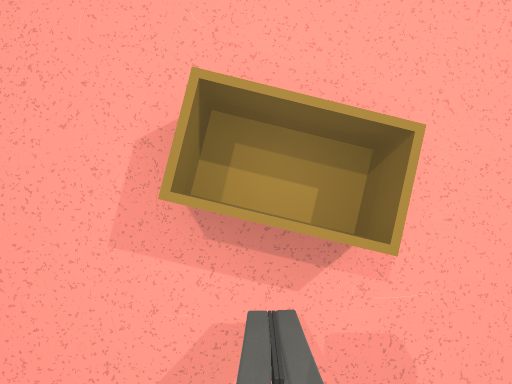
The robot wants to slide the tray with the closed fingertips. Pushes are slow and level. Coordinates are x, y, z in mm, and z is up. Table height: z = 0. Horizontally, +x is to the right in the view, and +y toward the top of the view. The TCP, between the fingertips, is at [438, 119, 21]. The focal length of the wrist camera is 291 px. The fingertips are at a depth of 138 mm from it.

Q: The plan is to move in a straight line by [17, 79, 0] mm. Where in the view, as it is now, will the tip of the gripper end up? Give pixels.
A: [306, 155]

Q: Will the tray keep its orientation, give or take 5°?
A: No

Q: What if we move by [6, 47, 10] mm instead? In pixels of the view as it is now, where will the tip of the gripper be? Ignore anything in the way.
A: [286, 224]

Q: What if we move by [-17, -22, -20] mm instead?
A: [237, 348]
